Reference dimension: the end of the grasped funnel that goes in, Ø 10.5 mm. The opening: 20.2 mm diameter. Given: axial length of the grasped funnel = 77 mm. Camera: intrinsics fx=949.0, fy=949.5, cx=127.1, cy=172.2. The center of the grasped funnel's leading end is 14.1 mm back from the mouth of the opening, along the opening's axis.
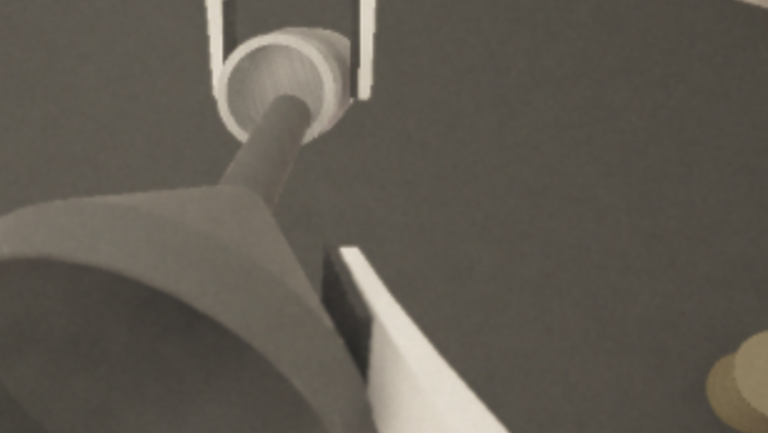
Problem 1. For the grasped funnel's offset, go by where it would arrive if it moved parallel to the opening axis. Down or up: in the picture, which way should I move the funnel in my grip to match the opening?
up
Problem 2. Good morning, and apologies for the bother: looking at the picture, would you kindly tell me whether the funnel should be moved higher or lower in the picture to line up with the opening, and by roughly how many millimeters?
Higher, by 2.8 mm
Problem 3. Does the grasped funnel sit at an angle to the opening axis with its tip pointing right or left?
Right
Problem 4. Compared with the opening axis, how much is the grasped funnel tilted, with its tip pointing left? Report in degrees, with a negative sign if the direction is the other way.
-11
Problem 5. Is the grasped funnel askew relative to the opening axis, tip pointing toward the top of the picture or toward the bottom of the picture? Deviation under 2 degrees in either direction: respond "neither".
Up
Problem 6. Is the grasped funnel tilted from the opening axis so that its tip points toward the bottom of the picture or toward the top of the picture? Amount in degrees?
Up, 29 degrees
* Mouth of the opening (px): (274, 93)
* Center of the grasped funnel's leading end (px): (290, 113)
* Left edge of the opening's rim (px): (225, 92)
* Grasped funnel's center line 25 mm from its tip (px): (247, 193)
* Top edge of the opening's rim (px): (275, 43)
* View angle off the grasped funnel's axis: 38 degrees
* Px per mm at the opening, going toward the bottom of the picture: 4.9
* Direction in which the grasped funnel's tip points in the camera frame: [0.41, -0.59, 0.69]
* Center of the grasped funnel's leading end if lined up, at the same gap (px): (265, 97)
